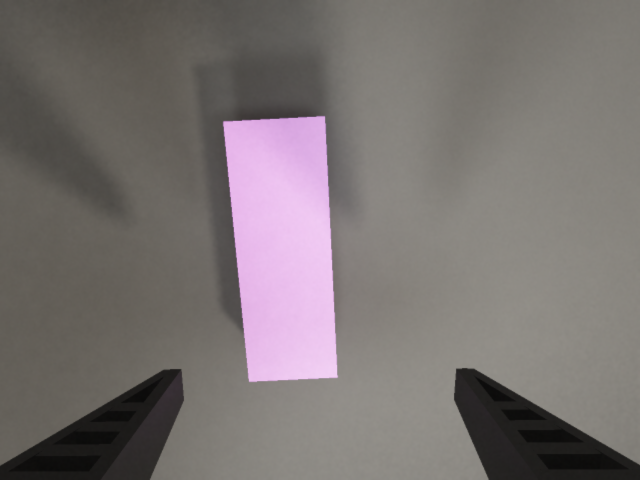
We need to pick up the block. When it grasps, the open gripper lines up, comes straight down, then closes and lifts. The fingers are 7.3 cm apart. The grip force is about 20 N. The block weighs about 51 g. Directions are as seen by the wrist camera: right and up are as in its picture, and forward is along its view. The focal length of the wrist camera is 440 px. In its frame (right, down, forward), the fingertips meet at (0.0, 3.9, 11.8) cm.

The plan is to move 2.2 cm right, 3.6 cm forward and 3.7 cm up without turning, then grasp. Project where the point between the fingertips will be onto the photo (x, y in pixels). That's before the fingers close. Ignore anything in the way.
(382, 245)

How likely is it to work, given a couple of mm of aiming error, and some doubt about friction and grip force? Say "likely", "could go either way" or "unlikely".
unlikely

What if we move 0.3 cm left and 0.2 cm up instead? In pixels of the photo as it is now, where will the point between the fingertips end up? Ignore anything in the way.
(308, 377)

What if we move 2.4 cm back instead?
(318, 421)

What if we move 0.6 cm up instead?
(319, 363)
